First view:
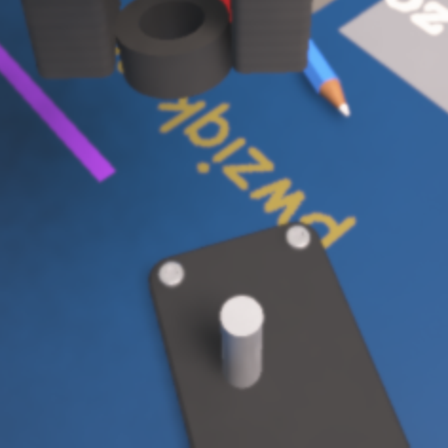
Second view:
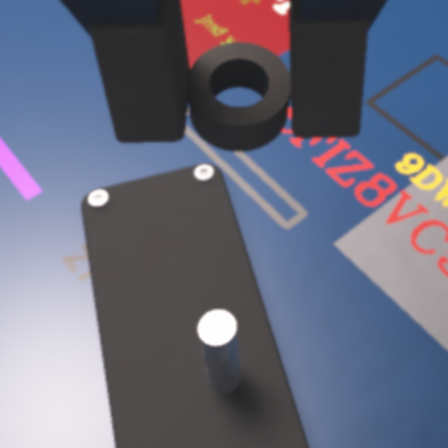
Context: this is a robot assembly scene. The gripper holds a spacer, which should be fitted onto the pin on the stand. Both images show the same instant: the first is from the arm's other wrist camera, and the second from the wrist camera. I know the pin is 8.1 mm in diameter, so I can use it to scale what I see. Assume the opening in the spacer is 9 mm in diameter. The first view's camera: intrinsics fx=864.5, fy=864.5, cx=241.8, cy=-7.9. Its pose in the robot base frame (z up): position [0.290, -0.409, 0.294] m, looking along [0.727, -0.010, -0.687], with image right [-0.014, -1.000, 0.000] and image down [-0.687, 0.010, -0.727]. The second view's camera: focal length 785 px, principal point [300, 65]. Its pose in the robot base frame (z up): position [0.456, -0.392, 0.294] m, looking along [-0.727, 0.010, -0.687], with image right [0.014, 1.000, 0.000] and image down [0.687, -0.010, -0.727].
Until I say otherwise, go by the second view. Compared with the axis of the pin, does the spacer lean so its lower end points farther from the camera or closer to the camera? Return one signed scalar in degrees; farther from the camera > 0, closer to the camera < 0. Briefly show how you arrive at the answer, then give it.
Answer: If it were straight, the spacer would be seen about 44° from end-on
It's seen about 34° from end-on
Its top leans 44 - 34 = 10° closer to the camera, so its lower end points farther from the camera
Answer: 10
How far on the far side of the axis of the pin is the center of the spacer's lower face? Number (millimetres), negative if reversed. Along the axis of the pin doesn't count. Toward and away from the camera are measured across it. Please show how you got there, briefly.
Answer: The second view: lower end at [238, 110], pin at [217, 327]
The first view: lower end at [178, 63], pin at [241, 315]
Let g be the gap along the axis, d the offset away from the second view's camera, and s the offset to the right in the second view
s ≈ 8.4 mm
In the second view it looks 31.4 mm out along the axis: 0.48 g + 0.88 d - 0.04 s = 31.4
In the first view it looks 32.9 mm out along the axis: 0.44 g - 0.89 d - 0.15 s = 32.9
Solving: g = 71.6 mm, d = -3.0 mm
Answer: -3.0
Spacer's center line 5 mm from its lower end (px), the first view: [174, 35]
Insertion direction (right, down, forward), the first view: [0.00, 0.73, 0.69]
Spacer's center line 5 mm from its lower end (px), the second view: [239, 92]
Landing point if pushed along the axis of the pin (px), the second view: [256, 333]
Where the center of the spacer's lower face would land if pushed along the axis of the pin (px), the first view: [197, 308]
